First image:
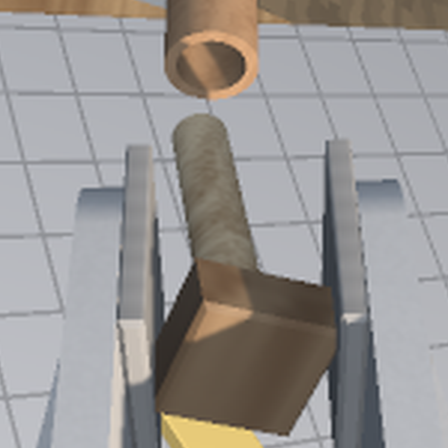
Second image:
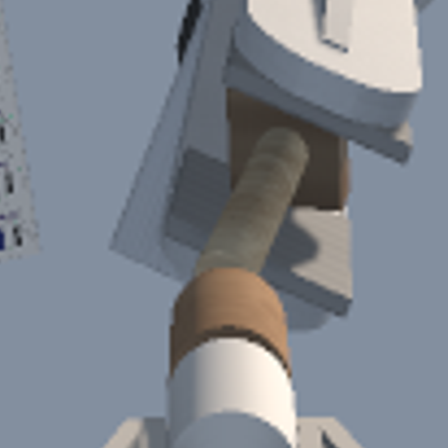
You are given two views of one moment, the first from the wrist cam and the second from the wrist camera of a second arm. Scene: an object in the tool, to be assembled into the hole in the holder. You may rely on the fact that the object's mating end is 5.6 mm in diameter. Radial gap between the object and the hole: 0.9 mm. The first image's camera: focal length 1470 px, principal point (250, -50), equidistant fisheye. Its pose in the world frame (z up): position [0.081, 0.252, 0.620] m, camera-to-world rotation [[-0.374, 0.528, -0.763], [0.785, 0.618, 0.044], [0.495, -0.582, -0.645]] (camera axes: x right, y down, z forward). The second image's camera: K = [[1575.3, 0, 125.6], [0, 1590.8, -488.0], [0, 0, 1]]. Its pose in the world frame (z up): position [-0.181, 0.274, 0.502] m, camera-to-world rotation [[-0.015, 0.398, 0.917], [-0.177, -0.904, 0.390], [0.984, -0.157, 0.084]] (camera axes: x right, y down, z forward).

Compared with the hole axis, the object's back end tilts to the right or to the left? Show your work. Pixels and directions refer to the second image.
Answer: Tip at (221, 282)
30 mm back along its center line: (285, 147)
If it were straight, that would be at (218, 152)
The difference has a component of 66.6 px to the right
At about 8.99 px/mm, that's 66.6 / 8.99 = 7.4 mm
Its back end leans asin(7.4 / 30) = 14° that way, so its tip points to the left
Final answer: Right
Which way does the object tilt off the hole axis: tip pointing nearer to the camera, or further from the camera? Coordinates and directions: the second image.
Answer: Further
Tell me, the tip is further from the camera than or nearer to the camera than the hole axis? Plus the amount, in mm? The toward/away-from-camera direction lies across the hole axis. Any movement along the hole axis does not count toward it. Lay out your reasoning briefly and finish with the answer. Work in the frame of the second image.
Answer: The second image: tip at (221, 282), hole at (228, 325)
The first image: tip at (199, 135), hole at (211, 66)
Let g be the gap along the axis, d the offset away from the second image's camera, and s the offset to the right in the second image
s ≈ -0.5 mm
In the second image it looks 3.5 mm out along the axis: 0.45 g - 0.89 d = 3.5
In the first image it looks 6.9 mm out along the axis: 0.7 g - 0.26 d - 0.67 s = 6.9
Solving: g = 9.7 mm, d = 1.0 mm
Final answer: Further, 1.0 mm
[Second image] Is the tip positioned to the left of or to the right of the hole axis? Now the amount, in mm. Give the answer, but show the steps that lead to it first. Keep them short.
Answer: Tip at (221, 282), hole at (228, 325)
Gap along the axis ≈ 9.8 mm
Pushed straight in, it lands at (222, 337)
Its miss has a component of 6.0 px to the left
Scale that way ≈ 11.56 px/mm
Offset = 6.0 / 11.56 = 0.5 mm
Final answer: Left, 0.5 mm
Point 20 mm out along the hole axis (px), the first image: (211, 212)
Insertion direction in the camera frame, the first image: [-0.02, -0.64, 0.77]
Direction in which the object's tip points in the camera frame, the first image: [-0.14, -0.45, 0.88]
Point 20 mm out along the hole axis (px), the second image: (225, 222)
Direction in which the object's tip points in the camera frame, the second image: [-0.29, 0.03, -0.96]
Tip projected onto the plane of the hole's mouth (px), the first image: (200, 67)
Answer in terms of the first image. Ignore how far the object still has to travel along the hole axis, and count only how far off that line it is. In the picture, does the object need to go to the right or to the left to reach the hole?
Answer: It needs to go to the right.
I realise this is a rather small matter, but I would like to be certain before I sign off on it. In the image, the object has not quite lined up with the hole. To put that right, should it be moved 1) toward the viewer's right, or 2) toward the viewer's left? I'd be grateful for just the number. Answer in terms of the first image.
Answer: 1
